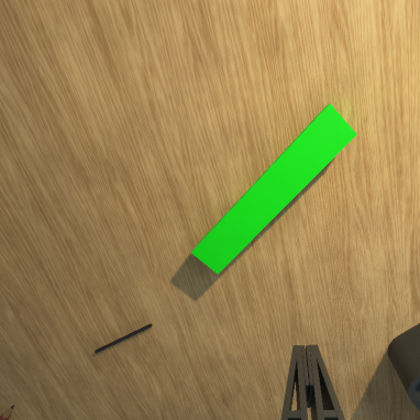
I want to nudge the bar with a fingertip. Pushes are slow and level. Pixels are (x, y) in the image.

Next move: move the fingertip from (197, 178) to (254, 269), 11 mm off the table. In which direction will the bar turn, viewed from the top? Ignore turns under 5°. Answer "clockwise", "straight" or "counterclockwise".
counterclockwise
